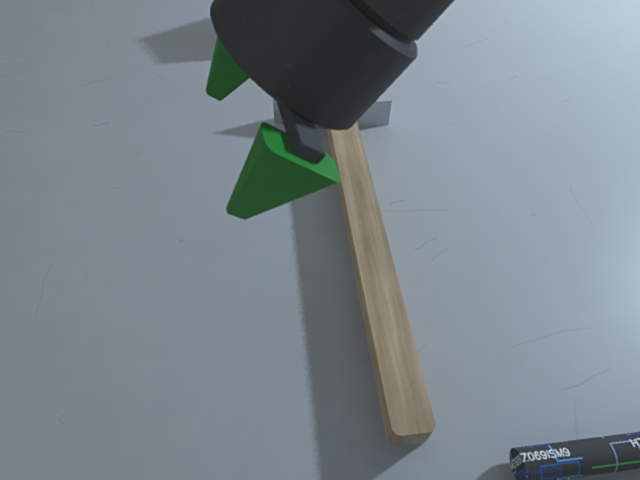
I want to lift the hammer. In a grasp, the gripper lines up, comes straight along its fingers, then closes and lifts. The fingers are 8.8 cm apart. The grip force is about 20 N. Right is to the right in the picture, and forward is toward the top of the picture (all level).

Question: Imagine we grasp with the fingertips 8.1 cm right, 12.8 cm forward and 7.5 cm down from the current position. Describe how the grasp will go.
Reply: It's held firmly, and lifts cleanly.

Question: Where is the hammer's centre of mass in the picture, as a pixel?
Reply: [345, 123]
